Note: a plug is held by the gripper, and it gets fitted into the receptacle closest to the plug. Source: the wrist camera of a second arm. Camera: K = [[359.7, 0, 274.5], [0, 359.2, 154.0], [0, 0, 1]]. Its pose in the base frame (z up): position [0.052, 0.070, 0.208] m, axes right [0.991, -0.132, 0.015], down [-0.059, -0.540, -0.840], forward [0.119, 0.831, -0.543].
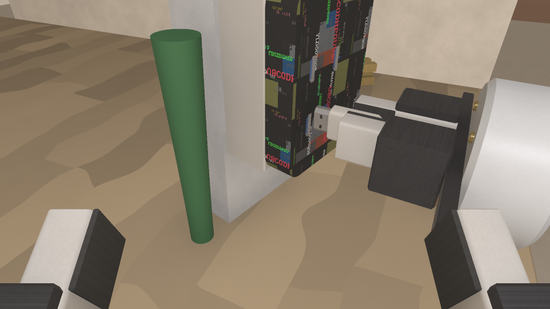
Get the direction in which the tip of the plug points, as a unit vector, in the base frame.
[-0.82, 0.58, 0.00]

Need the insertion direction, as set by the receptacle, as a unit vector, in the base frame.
[-0.68, 0.73, 0.00]

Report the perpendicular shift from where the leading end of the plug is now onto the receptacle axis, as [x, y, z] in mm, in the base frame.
[-0.2, -0.2, -6.0]

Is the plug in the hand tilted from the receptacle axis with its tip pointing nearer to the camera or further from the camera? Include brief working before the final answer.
If it were straight, the plug would be seen about 62° from end-on
It's seen about 72° from end-on
Its tail end leans 72 - 62 = 10° further from the camera, so its tip points nearer to the camera
Answer: nearer

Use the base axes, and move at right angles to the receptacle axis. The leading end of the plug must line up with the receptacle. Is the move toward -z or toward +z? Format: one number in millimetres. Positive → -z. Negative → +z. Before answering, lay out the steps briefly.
Move toward the bottom of the picture ≈ 5.2 mm, along [-0.38, -0.36, -0.85]
Move further from the camera ≈ 2.9 mm, along [0.62, 0.58, -0.52]
z: 5.2 × -0.85 + 2.9 × -0.52 = -5.9 mm
Answer: +5.9

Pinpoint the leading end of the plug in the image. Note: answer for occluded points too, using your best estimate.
(315, 118)

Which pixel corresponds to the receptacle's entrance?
(308, 125)

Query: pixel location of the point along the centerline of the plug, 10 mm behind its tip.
(332, 122)

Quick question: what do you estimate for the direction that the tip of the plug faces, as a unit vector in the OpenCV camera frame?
[-0.89, -0.27, 0.38]

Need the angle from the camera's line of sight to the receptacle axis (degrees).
61

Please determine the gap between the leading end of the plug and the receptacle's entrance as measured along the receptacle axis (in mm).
3.9

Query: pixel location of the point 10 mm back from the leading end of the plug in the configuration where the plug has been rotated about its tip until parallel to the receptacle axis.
(330, 123)

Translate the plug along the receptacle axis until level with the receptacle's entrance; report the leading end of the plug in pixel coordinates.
(309, 115)
